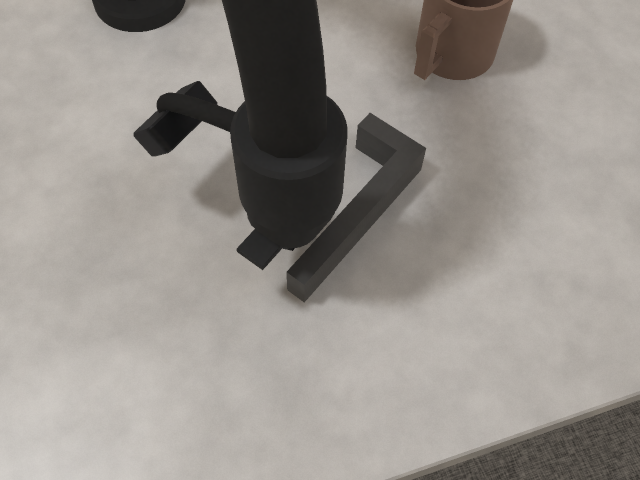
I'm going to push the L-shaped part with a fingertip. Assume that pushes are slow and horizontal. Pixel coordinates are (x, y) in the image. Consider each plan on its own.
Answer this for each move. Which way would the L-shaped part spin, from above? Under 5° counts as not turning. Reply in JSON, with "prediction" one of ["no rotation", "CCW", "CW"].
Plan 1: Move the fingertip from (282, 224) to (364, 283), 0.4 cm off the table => {"prediction": "CCW"}
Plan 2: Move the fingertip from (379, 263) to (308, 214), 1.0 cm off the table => {"prediction": "CW"}
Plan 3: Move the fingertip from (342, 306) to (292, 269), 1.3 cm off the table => {"prediction": "CW"}
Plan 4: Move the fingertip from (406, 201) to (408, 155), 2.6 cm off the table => {"prediction": "CCW"}
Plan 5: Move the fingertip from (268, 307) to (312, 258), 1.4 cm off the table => {"prediction": "no rotation"}
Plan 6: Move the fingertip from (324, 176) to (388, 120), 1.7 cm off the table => {"prediction": "CW"}
